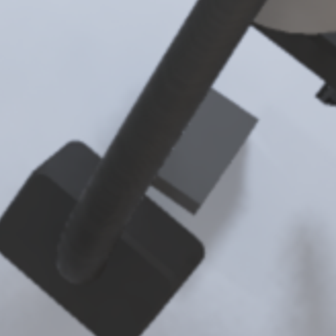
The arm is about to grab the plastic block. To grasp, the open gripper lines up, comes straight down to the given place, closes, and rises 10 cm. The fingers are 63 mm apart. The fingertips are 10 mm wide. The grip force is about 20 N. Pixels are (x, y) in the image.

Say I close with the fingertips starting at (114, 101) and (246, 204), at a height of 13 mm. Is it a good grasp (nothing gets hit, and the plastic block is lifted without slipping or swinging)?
Yes.
